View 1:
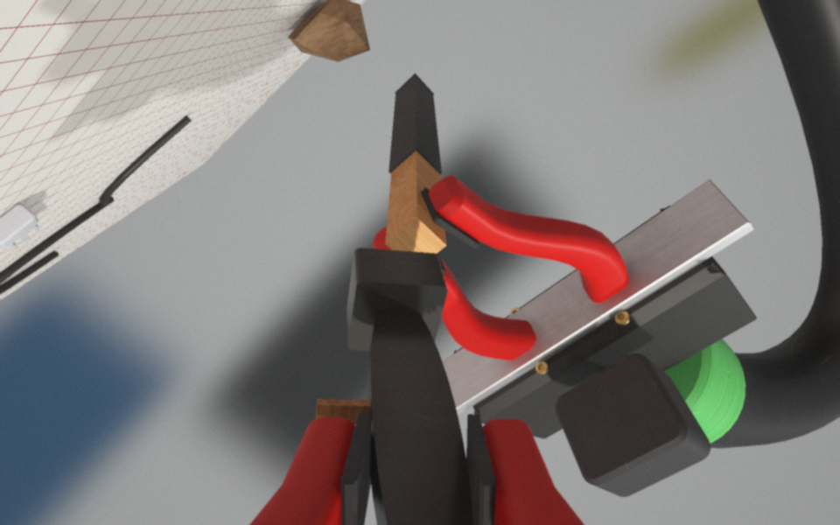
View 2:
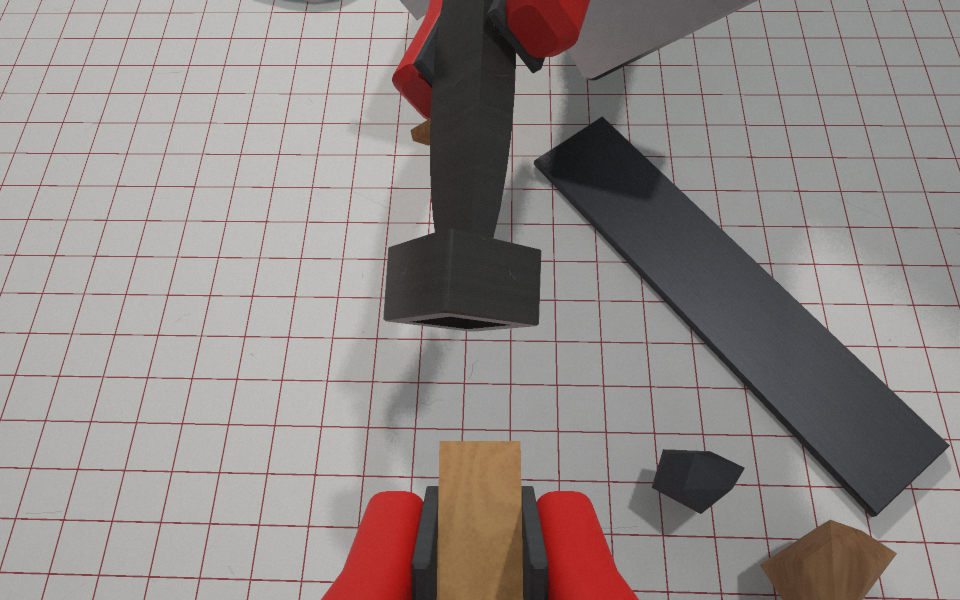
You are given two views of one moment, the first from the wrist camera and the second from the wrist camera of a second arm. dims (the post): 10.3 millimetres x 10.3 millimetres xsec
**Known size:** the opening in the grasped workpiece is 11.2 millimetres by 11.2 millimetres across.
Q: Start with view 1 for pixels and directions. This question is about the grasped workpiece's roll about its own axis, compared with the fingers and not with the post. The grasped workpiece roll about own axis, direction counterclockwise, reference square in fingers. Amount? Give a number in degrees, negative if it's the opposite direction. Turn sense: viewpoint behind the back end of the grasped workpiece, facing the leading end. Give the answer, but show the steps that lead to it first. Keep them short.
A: Across its leading end, its midline runs from [350, 281] to [431, 285]
Square in the fingers, that would run from [350, 286] to [432, 280]
So it's rolled about 10° clockwise
Answer: -10
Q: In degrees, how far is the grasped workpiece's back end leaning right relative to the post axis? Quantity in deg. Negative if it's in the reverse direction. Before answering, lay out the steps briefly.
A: Leading end at [391, 283]
50 mm back along its center line: [423, 505]
If it were straight, that would be at [380, 495]
The difference has a component of 43.5 px right
At about 7.28 px/mm, that's 43.5 / 7.28 = 6.0 mm
Its back end leans asin(6.0 / 50) = 7° that way, so its leading end points left
Answer: 7
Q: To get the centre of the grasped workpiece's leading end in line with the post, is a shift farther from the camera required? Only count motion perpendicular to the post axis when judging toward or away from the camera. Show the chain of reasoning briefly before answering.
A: View 1: leading end at [391, 283], post at [416, 244]
View 2: leading end at [459, 323], post at [479, 443]
Let g be the gap along the axis, d the offset away from view 1's camera, and s the offset to the right in view 1
s ≈ -5.3 mm
In view 1 it looks 8.1 mm out along the axis: 0.52 g + 0.86 d + 0.03 s = 8.1
In view 2 it looks 17.5 mm out along the axis: 1.0 g + 0.04 d + 0.04 s = 17.5
Solving: g = 17.8 mm, d = -1.1 mm
Answer: yes
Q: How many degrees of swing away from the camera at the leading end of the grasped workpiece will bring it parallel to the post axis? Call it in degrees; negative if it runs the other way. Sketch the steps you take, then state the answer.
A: If it were straight, the grasped workpiece would be seen about 35° from end-on
It's seen about 39° from end-on
Its back end leans 39 - 35 = 4° farther from the camera, so its leading end points closer to the camera
Answer: 4
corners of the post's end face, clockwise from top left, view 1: [385, 244], [417, 217], [446, 245], [415, 270]
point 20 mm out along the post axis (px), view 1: [416, 294]
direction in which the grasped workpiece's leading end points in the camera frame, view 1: [-0.13, -0.59, 0.80]
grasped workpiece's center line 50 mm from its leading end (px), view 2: [475, 15]
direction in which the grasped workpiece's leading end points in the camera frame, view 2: [-0.05, 0.99, -0.15]
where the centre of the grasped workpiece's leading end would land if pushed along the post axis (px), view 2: [458, 444]
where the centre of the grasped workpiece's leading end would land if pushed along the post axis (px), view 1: [394, 240]
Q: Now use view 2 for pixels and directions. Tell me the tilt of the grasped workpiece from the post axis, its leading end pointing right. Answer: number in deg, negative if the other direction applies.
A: -3
